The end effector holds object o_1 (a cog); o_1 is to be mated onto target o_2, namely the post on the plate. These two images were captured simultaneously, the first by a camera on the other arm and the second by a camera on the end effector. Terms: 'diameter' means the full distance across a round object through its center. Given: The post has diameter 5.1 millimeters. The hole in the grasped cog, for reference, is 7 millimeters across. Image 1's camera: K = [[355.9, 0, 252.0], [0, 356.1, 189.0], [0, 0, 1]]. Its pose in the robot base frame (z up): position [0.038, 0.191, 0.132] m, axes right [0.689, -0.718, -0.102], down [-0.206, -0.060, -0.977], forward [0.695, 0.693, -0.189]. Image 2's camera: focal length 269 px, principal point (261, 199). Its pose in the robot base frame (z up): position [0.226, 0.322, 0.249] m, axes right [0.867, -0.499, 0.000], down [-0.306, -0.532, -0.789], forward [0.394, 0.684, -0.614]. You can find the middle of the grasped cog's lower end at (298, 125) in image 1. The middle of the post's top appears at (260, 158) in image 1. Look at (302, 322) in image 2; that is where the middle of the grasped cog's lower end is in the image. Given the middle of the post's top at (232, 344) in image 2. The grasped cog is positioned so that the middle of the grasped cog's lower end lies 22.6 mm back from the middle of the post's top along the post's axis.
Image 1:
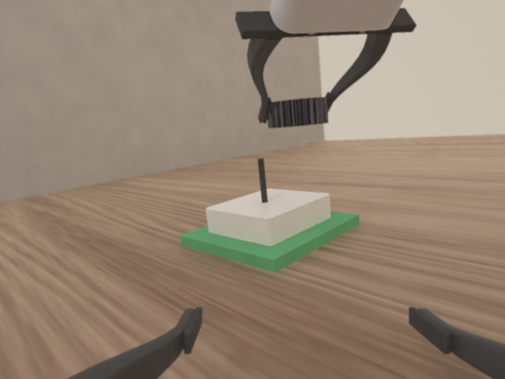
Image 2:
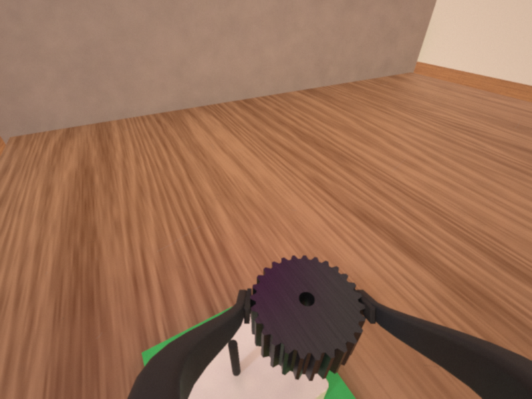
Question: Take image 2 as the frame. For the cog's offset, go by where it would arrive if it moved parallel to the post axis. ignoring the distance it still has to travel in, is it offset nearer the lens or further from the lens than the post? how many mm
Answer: further from the lens, 1.3 mm

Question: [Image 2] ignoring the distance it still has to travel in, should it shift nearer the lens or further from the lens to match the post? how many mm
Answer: nearer the lens, 1.3 mm
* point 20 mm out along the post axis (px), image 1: (258, 133)
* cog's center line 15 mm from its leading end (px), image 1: (296, 106)
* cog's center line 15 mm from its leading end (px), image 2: (305, 305)
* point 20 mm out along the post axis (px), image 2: (230, 325)
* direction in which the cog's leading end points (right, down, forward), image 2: [-0.01, 0.79, 0.61]
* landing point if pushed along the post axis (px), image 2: (298, 344)
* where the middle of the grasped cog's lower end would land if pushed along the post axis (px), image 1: (300, 153)
